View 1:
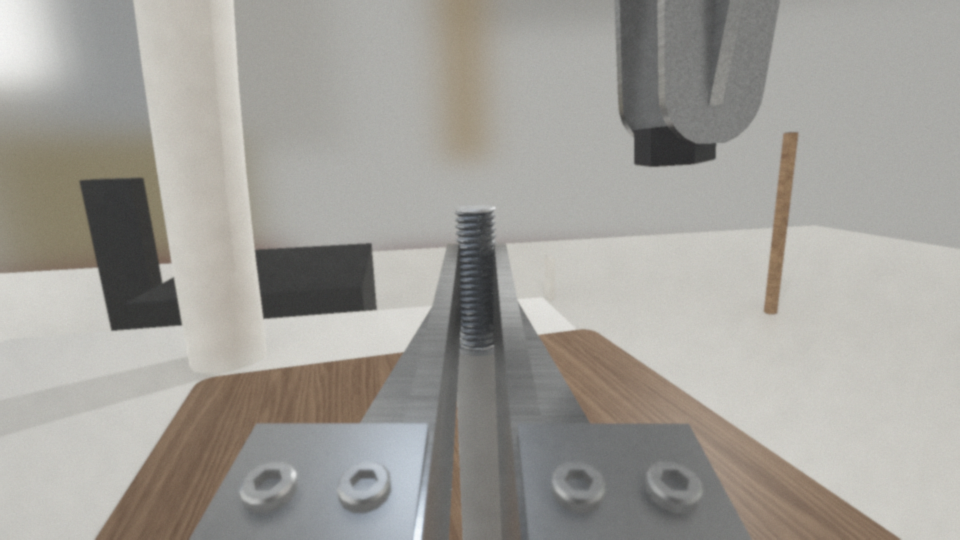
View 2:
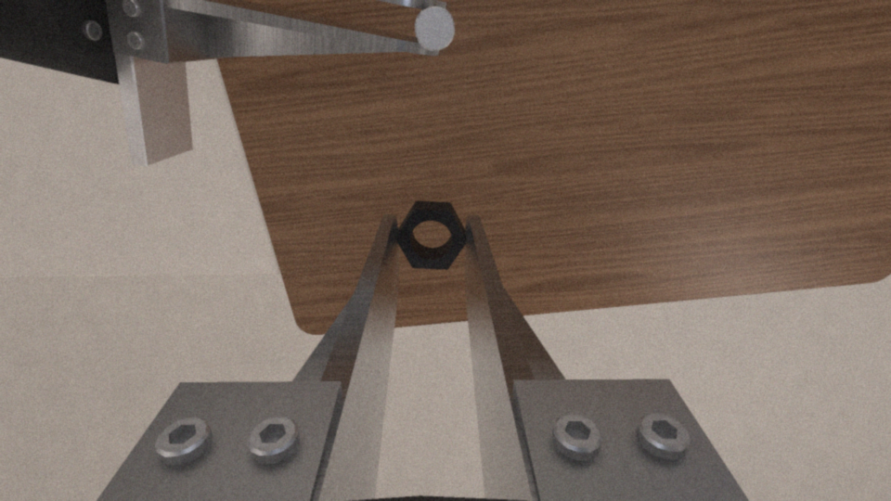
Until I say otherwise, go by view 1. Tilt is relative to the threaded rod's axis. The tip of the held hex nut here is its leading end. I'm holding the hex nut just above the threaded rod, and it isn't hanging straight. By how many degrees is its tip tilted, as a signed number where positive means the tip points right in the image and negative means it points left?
4°

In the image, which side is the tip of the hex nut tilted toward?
Right

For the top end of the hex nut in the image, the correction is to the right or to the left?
right

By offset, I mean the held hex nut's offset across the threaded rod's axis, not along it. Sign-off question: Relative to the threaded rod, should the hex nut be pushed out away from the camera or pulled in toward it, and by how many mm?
In toward the camera, 16.4 mm

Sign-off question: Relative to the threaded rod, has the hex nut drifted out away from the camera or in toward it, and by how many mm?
Out away from the camera, 16.4 mm

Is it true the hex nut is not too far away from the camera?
No

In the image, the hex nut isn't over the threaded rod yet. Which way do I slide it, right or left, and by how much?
Left, 46.3 mm

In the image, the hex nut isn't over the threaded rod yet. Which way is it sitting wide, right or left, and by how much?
Right, 46.3 mm

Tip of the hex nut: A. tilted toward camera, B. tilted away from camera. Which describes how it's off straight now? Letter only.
B
